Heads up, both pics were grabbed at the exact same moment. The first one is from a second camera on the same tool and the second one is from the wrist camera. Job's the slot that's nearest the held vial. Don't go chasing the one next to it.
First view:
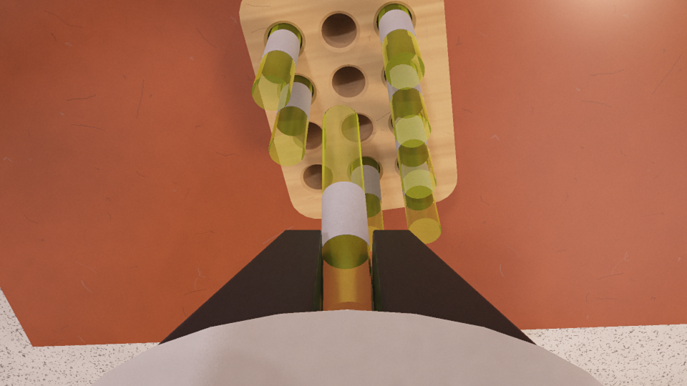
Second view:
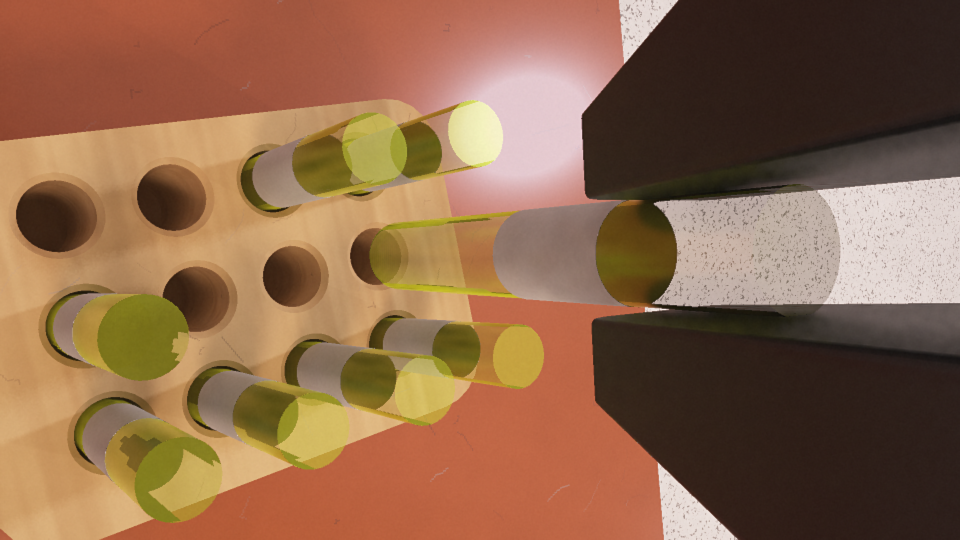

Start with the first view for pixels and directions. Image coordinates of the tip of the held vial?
(340, 119)

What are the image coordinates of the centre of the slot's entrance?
(348, 83)

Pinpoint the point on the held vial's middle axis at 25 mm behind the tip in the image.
(342, 170)

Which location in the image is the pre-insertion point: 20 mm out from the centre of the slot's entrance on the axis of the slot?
(348, 109)

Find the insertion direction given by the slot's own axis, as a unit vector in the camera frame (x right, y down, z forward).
[0.00, -0.57, 0.82]

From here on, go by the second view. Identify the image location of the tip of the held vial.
(398, 255)

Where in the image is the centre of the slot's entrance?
(294, 276)

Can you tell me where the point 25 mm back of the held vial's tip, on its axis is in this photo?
(480, 254)

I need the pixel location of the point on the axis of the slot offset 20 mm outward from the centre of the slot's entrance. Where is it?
(341, 274)

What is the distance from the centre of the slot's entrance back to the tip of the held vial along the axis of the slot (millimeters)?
33.3 mm

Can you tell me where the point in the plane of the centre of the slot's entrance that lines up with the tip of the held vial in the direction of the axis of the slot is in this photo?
(311, 262)

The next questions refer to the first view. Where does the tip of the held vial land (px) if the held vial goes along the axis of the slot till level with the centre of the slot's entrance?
(341, 73)

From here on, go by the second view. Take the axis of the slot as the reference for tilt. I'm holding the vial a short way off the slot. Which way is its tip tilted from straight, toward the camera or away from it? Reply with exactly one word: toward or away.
away

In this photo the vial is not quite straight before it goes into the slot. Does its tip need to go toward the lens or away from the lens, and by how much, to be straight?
Toward the lens, 4°

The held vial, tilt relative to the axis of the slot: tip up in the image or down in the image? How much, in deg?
Up, 2 degrees

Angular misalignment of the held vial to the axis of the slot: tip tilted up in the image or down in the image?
Up

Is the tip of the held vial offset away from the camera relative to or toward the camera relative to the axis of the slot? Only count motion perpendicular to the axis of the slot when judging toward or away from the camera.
Away

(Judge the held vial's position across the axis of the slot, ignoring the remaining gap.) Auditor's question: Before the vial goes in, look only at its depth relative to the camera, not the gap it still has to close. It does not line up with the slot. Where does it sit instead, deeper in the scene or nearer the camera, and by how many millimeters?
Deeper in the scene, 3.5 mm

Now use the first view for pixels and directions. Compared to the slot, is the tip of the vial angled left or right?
Left.
